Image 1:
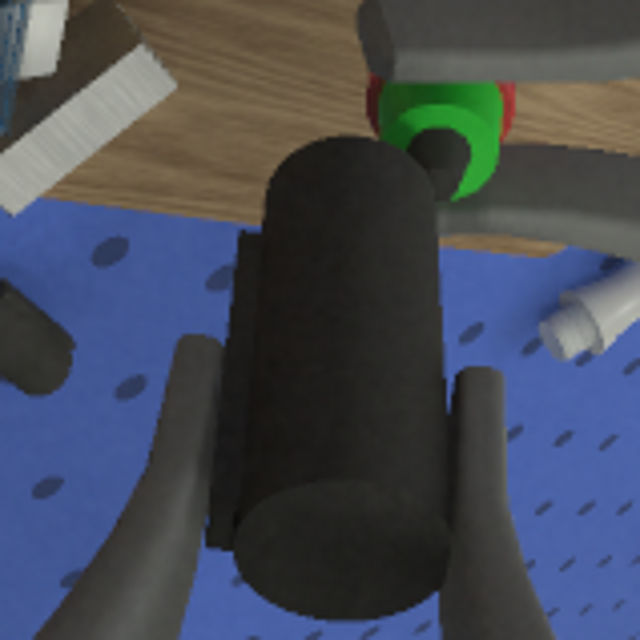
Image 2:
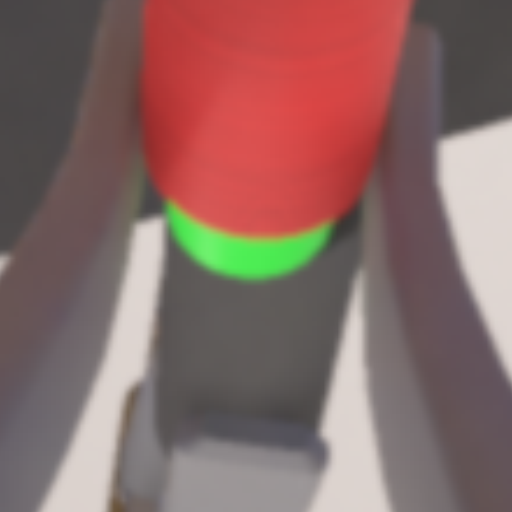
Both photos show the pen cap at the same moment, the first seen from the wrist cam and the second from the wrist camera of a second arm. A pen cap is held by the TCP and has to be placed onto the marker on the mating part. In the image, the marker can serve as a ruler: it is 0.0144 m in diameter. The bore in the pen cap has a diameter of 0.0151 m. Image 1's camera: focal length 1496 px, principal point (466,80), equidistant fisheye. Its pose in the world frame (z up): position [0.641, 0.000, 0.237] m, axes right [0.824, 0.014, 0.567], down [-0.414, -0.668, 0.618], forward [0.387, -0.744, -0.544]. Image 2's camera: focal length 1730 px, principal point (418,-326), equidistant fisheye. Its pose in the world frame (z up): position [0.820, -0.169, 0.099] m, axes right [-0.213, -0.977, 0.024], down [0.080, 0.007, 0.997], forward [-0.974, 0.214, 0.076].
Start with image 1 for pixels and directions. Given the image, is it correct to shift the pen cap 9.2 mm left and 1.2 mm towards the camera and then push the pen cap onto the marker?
No. That move goes the wrong way. Tilt the pen cap's tail end 2.8° left, pivoting on its leading end. Move the pen cap 9.2 mm right and 1.2 mm towards the camera. Then push it straight on.
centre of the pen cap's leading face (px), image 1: (350,204)
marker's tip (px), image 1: (438,185)
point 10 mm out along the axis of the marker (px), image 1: (437,242)
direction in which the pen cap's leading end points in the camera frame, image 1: [-0.05, -0.53, 0.85]
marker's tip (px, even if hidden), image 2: (245,242)
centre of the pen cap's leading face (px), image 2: (273,170)
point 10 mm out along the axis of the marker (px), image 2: (238,299)
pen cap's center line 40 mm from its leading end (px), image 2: (242,384)
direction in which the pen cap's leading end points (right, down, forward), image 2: [0.15, -0.78, -0.61]
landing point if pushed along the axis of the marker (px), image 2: (276,152)
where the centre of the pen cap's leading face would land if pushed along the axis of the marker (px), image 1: (352,188)
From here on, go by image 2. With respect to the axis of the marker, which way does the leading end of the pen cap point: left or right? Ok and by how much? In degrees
right, 0.2°
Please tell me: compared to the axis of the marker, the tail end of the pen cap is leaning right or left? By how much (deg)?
left, 0.2°
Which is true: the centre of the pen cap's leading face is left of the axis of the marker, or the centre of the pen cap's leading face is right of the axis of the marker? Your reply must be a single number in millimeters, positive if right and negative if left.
1.5
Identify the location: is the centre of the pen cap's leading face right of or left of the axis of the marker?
right
